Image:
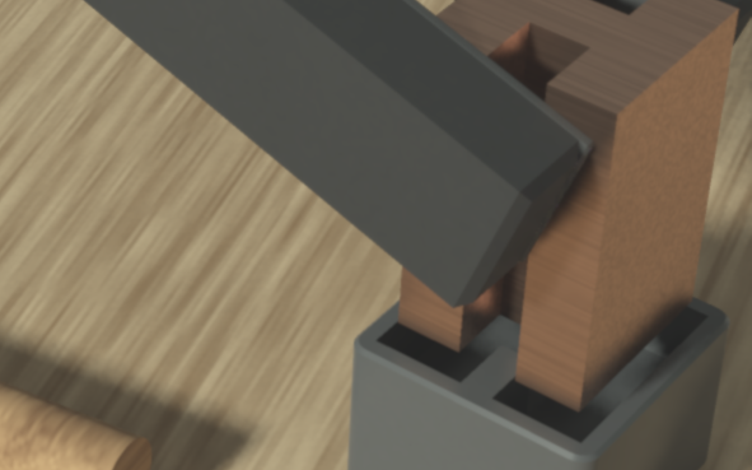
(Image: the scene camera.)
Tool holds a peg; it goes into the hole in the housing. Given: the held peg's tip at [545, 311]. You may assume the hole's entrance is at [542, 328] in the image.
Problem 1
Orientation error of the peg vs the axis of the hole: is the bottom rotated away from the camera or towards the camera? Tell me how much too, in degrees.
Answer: 0°
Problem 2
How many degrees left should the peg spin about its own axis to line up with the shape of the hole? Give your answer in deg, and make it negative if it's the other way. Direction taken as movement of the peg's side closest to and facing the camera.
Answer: 0
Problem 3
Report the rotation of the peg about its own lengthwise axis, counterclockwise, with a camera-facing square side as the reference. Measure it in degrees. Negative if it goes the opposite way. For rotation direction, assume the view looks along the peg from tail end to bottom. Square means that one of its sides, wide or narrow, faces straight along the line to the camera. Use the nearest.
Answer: -29
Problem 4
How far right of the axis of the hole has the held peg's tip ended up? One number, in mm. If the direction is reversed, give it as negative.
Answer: 0
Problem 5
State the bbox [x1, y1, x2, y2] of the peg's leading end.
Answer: [399, 228, 690, 401]
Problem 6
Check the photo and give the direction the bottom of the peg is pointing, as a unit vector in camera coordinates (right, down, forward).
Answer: [0.00, 0.78, 0.63]
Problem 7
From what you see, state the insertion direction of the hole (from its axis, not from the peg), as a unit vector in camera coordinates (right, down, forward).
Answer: [0.01, 0.78, 0.63]
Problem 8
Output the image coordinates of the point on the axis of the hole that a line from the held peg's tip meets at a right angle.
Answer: [544, 311]
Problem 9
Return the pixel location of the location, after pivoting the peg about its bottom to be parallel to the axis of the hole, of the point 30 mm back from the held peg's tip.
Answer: [577, 24]
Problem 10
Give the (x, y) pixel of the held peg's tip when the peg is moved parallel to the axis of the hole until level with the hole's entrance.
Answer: [543, 328]
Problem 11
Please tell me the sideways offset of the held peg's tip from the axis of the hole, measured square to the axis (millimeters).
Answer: 0 mm
